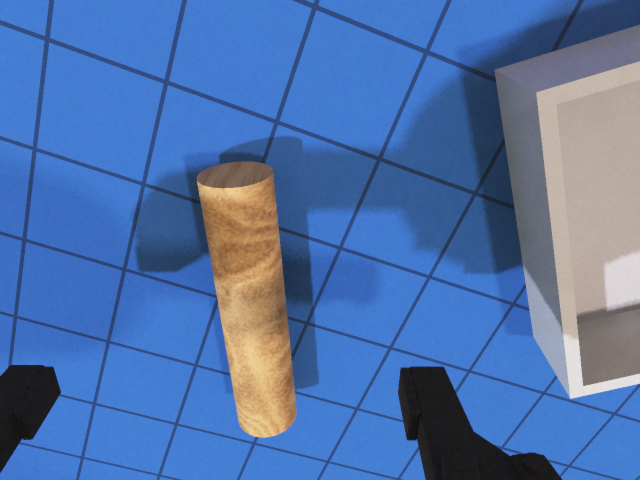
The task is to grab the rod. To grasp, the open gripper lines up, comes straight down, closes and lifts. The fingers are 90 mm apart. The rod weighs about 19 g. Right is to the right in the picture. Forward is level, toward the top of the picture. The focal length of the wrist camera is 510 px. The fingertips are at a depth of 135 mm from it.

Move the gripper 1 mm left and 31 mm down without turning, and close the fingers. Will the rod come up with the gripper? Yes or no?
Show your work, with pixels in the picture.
Open fingertips: (99, 308) and (382, 309)
Their height above the table: 9 mm
Way in: clear.
The fingers overlap it by 12 mm from their tips.
Width at the pads: 20 mm
Once gripped, the pads press on it head-on.
Weight: about 19 g
Center of mass: (253, 309), 1 mm horizontally from the middle of where it's gripped
The pads can hold that.
Answer: Yes

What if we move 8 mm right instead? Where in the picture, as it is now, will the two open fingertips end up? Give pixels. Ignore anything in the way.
(89, 378) and (429, 379)

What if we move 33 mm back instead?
(84, 463) and (390, 464)
